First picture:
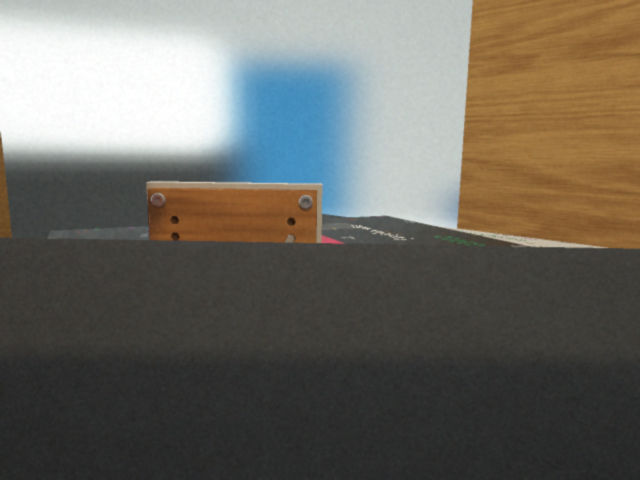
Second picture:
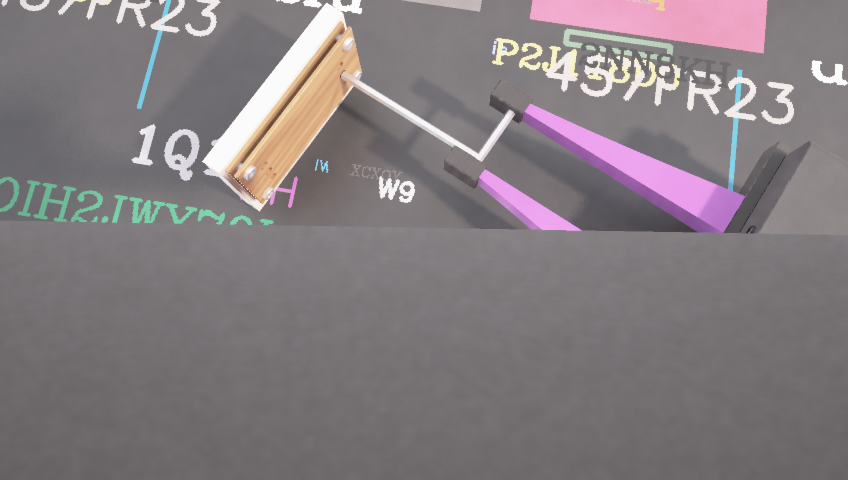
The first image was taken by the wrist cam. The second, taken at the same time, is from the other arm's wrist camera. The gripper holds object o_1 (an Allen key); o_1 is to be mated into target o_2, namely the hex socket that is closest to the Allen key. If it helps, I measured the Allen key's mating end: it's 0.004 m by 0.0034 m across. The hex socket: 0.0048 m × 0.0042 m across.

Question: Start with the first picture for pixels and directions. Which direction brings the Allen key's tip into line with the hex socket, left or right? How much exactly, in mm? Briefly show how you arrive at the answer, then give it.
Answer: Tip at (290, 238), hex socket at (291, 238)
Gap along the axis ≈ 0.2 mm
Pushed straight in, it lands at (290, 238)
Its miss has a component of 0.5 px left
Scale that way ≈ 1.99 px/mm
Offset = 0.5 / 1.99 = 0.3 mm
So: Right, 0.3 mm
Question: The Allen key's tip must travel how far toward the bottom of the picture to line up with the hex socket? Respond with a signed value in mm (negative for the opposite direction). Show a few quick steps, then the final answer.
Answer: Tip at (290, 238), hex socket at (291, 238)
Gap along the axis ≈ 0.2 mm
Pushed straight in, it lands at (290, 238)
Its miss has a component of 0.3 px toward the top of the picture
Scale that way ≈ 1.97 px/mm
Offset = 0.3 / 1.97 = 0.2 mm
So: +0.2
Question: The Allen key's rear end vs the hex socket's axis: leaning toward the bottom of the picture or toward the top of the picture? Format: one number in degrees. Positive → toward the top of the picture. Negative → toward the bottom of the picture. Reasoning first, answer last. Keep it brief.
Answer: Tip at (290, 238)
10 mm back along its center line: (289, 240)
If it were straight, that would be at (289, 241)
The difference has a component of 1.1 px toward the top of the picture
At about 2.05 px/mm, that's 1.1 / 2.05 = 0.5 mm
Its rear end leans asin(0.5 / 10) = 3° that way, so its tip points toward the bottom of the picture
So: +3
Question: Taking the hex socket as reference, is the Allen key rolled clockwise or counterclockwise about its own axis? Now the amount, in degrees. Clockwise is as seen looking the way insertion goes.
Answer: Unclear from this view: probably between 8° clockwise and 22° counterclockwise. I'd look again from closer, or from another side.
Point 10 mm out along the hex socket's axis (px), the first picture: (290, 241)
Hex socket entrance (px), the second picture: (342, 74)
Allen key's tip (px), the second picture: (342, 74)
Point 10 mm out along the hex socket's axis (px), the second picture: (359, 85)
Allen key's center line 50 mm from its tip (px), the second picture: (429, 128)
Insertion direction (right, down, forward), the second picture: [-0.83, -0.55, 0.13]
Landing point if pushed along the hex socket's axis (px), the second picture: (342, 74)
